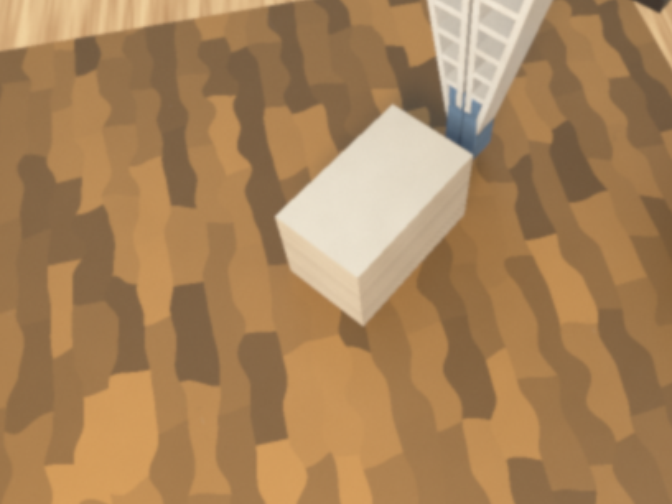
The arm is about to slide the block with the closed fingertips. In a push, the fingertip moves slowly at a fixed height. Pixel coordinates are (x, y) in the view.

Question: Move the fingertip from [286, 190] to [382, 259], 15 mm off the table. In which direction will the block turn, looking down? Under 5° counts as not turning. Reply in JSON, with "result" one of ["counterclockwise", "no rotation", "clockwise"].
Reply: {"result": "counterclockwise"}
